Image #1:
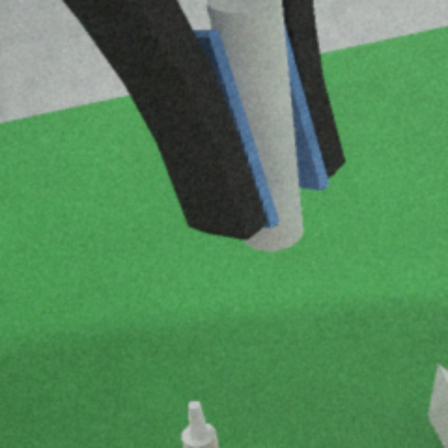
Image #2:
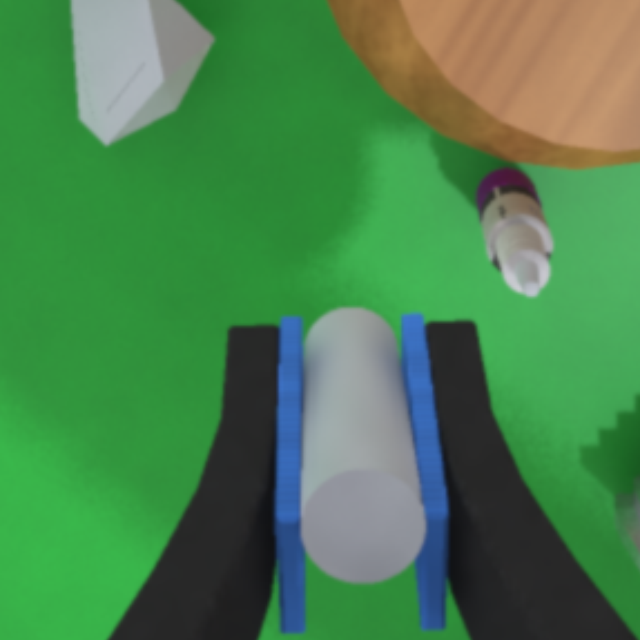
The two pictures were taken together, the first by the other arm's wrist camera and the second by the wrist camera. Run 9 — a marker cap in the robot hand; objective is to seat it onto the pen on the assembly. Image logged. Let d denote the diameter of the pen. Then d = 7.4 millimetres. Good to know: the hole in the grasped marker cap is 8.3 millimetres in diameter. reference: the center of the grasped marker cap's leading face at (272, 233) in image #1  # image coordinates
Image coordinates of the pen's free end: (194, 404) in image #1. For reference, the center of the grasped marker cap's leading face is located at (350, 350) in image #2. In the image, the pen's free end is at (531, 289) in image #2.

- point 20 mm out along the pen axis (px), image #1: (181, 323)
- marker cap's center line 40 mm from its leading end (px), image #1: (247, 26)
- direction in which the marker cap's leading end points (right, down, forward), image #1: [0.04, 0.71, 0.71]
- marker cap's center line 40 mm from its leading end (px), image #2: (361, 502)
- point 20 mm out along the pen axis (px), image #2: (545, 340)
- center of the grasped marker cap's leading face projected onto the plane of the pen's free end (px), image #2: (357, 282)
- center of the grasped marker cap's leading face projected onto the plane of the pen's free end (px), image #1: (280, 342)

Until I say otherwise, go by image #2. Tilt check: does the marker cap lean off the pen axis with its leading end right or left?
left

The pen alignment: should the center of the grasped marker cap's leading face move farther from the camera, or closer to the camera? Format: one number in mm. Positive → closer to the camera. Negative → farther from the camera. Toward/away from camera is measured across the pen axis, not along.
-3

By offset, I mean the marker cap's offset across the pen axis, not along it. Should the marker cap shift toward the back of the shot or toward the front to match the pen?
Toward the back

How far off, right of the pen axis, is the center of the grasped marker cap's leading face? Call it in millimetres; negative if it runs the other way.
-24

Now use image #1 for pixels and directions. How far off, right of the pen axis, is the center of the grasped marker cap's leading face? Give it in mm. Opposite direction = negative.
18

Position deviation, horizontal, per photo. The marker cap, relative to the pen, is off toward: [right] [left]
Right

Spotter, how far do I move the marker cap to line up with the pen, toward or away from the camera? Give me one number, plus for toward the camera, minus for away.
+16 mm
